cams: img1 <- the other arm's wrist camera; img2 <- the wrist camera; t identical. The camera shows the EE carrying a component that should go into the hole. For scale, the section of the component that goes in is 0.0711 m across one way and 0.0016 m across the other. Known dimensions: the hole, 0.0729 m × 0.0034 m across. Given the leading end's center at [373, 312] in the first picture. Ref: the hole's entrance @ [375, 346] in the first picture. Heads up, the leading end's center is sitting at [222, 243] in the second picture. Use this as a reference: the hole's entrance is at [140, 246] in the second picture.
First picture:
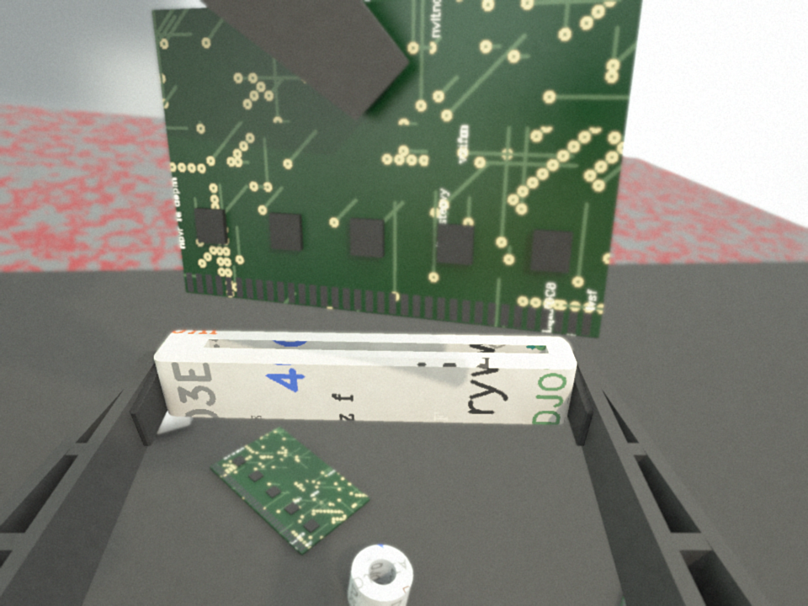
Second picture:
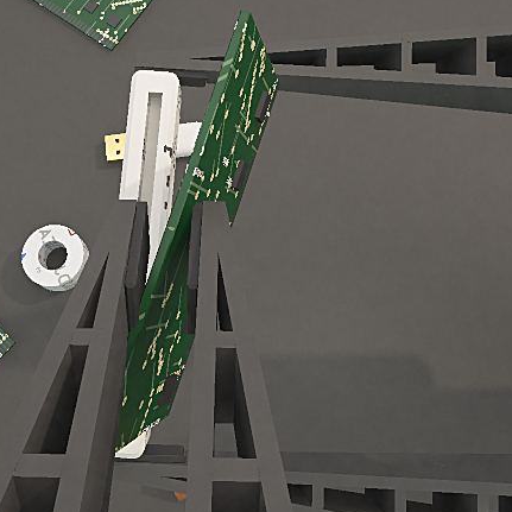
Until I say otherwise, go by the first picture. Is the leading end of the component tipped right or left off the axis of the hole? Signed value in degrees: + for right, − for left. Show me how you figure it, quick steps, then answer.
Leading end at [373, 312]
30 mm back along its center line: [371, 123]
If it were straight, that would be at [368, 127]
The difference has a component of 3.8 px right
At about 6.94 px/mm, that's 3.8 / 6.94 = 0.5 mm
Its rear end leans asin(0.5 / 30) = 1° that way, so its leading end points left
So: -1

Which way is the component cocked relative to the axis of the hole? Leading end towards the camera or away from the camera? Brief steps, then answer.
If it were straight, the component would be seen about 60° from end-on
It's seen about 70° from end-on
Its rear end leans 70 - 60 = 10° away from the camera, so its leading end points towards the camera
So: towards

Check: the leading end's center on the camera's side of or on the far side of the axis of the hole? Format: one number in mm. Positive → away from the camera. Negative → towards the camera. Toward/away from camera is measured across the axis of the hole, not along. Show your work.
Leading end at [373, 312], hole at [375, 346]
Gap along the axis ≈ 19.4 mm
Pushed straight in, it lands at [376, 404]
Its miss has a component of 57.3 px towards the camera
Scale that way ≈ 3.04 px/mm
Offset = 57.3 / 3.04 = 18.8 mm
So: -18.8

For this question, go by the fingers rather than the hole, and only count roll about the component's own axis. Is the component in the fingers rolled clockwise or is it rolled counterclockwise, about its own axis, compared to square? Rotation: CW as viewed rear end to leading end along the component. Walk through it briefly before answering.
Across its leading end, its midline runs from [195, 292] to [588, 335]
Square in the fingers, that would run from [164, 313] to [576, 311]
So it's rolled about 18° clockwise
So: clockwise

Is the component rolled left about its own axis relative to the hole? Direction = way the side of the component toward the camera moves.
yes

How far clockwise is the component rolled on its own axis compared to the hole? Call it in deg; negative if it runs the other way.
14
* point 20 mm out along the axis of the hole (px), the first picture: [373, 261]
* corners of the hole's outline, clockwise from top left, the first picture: [208, 339], [546, 345], [549, 354], [202, 347]
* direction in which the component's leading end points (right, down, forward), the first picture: [-0.01, 0.95, 0.32]
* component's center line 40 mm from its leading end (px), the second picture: [179, 232]
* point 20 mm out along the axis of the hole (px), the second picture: [130, 243]
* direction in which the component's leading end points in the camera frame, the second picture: [0.18, 0.19, 0.97]
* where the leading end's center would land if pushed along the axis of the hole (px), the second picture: [222, 246]
